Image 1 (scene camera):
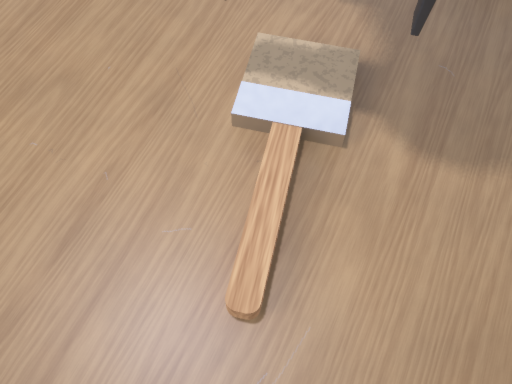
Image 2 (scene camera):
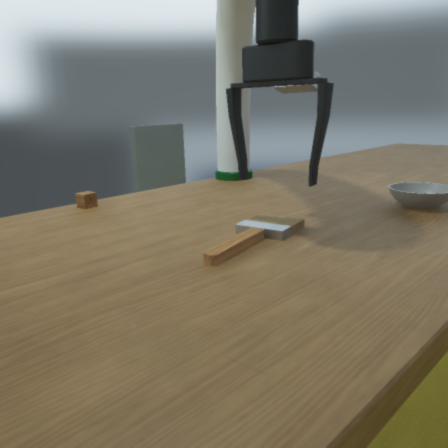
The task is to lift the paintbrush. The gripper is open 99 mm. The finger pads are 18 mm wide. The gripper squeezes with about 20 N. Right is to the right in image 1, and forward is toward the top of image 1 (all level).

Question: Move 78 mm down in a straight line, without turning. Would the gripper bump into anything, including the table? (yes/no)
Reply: yes
